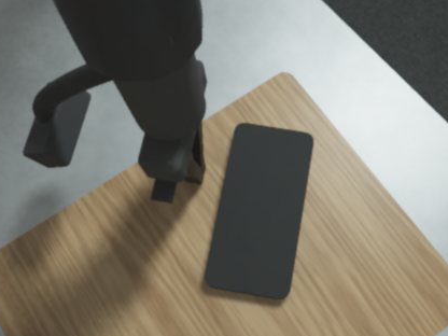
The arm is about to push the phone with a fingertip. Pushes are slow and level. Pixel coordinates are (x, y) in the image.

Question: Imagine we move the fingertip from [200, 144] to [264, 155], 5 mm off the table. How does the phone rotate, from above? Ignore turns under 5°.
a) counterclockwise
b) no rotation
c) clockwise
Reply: c
